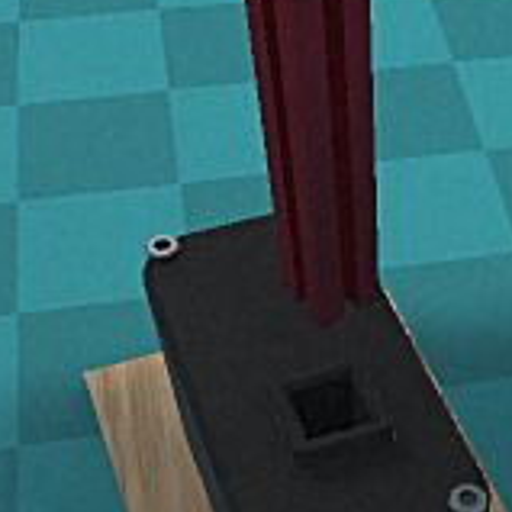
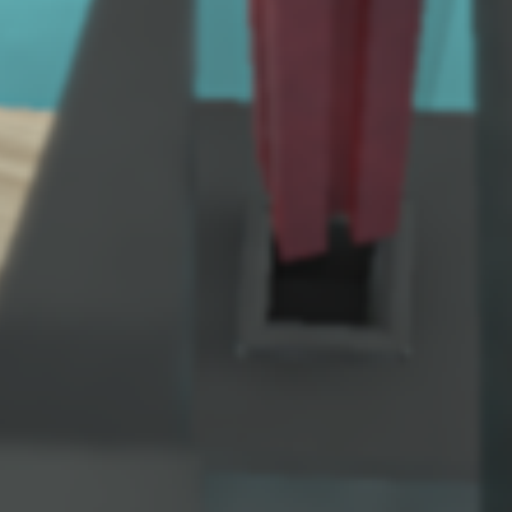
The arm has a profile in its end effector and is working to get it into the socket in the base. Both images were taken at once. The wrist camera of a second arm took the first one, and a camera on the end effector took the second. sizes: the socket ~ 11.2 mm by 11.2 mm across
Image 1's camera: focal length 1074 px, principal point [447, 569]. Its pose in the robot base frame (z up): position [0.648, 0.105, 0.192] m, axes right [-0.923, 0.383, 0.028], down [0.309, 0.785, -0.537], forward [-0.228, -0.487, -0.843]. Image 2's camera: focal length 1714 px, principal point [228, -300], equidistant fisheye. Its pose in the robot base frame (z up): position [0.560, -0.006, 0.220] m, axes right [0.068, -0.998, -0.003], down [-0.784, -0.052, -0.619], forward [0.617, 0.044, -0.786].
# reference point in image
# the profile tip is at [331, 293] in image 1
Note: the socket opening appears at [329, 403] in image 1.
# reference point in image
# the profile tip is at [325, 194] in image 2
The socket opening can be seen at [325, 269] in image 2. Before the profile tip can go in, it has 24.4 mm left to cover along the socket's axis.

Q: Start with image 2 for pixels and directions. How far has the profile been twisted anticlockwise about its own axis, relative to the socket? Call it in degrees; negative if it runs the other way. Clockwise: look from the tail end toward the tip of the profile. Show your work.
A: Across its tip, its midline runs from [269, 207] to [382, 181]
Matched to the socket, that would run from [267, 192] to [383, 196]
So it's rolled about 16° anticlockwise
Answer: 16
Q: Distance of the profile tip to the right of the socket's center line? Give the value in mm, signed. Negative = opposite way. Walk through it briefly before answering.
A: Tip at [325, 194], socket at [325, 269]
Gap along the axis ≈ 24.4 mm
Pushed straight in, it lands at [314, 284]
Its miss has a component of 9.3 px to the left
Scale that way ≈ 10.11 px/mm
Offset = 9.3 / 10.11 = 0.9 mm
Answer: -0.9
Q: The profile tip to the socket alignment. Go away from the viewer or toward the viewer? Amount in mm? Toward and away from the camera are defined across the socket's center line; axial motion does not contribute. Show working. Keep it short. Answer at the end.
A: Image 2: tip at [325, 194], socket at [325, 269]
Image 1: tip at [331, 293], socket at [329, 403]
Let g be the gap along the axis, d the offset away from image 2's camera, and s the offset to the right in image 2
s ≈ -0.9 mm
In image 2 it looks 6.4 mm out along the axis: 0.33 g + 0.94 d + 0.01 s = 6.4
In image 1 it looks 15.7 mm out along the axis: 0.66 g - 0.13 d + 0.74 s = 15.7
Solving: g = 24.4 mm, d = -1.8 mm
Answer: 1.8 mm away
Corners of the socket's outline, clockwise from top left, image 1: [286, 388], [349, 370], [372, 417], [307, 437]
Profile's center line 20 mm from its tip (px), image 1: [322, 182]
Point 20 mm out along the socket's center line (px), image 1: [320, 313]
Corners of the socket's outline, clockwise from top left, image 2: [272, 214], [383, 220], [380, 325], [265, 319]
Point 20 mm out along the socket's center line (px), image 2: [336, 196]
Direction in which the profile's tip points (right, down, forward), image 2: [0.04, 0.63, 0.78]
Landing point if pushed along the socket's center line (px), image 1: [341, 404]
